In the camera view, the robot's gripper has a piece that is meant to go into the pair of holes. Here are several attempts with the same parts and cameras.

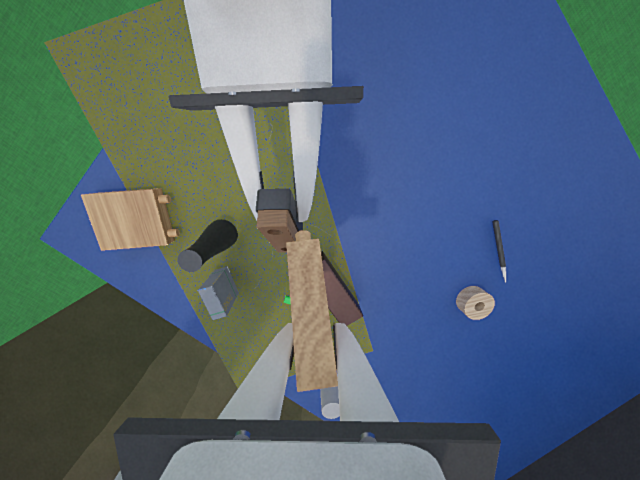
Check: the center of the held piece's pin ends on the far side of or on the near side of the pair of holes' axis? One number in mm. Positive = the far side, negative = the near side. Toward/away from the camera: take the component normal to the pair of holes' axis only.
-6.9
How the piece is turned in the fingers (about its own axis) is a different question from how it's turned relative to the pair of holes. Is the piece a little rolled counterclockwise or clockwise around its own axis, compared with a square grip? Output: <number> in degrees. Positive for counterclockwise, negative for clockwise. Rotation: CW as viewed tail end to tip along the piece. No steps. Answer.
0
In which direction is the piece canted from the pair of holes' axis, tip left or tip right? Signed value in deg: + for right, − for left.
-7
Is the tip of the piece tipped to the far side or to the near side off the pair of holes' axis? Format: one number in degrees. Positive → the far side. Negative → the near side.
7
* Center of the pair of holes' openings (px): (281, 241)

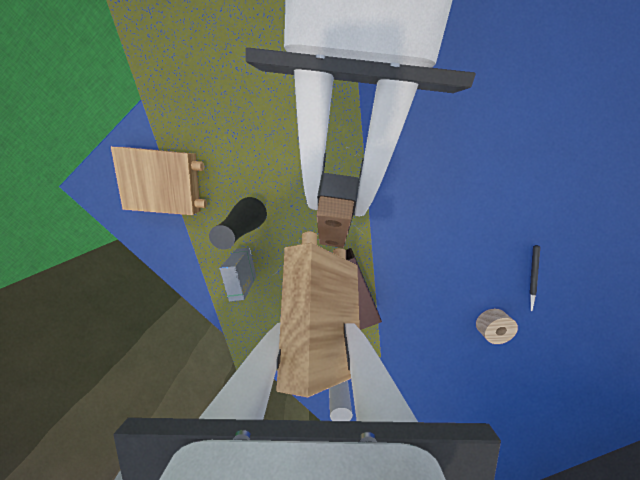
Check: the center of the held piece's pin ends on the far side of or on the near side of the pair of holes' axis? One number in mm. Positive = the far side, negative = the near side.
5.8
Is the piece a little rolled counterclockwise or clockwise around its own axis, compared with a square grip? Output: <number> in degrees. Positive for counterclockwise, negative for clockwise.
30
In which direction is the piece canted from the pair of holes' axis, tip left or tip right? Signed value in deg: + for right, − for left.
-9
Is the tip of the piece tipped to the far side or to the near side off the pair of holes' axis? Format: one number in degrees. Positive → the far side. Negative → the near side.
2
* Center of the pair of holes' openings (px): (332, 234)
